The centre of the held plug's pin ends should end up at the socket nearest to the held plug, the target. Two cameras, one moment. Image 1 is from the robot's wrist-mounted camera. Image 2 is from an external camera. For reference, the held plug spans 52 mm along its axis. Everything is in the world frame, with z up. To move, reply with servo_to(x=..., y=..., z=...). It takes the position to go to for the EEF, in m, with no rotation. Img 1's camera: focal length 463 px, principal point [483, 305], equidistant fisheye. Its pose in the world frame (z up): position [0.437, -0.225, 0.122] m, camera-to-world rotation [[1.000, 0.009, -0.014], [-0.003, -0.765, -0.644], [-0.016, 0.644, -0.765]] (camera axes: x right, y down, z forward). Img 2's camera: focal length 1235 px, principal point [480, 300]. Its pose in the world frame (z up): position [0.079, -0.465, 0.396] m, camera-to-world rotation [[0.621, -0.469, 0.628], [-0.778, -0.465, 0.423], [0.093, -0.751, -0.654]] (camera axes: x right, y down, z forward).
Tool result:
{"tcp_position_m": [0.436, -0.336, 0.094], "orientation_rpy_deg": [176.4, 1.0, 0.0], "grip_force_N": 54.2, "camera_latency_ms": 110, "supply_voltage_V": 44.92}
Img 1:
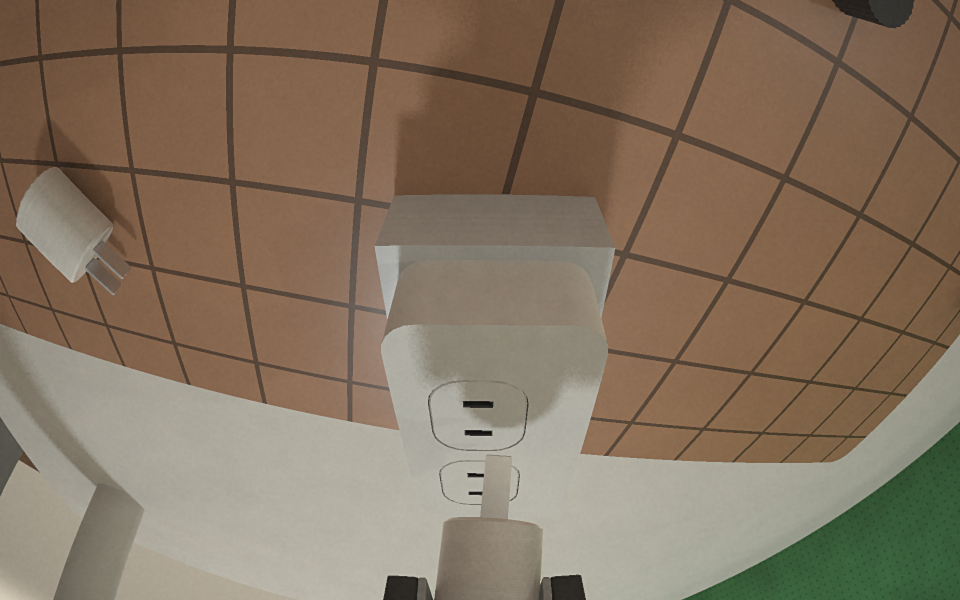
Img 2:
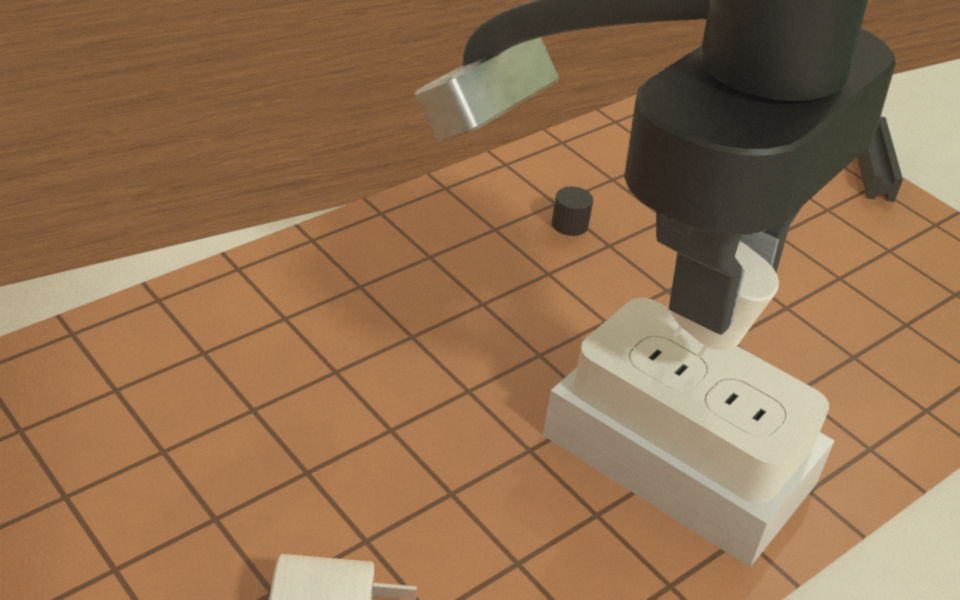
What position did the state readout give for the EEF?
[0.436, -0.336, 0.094]
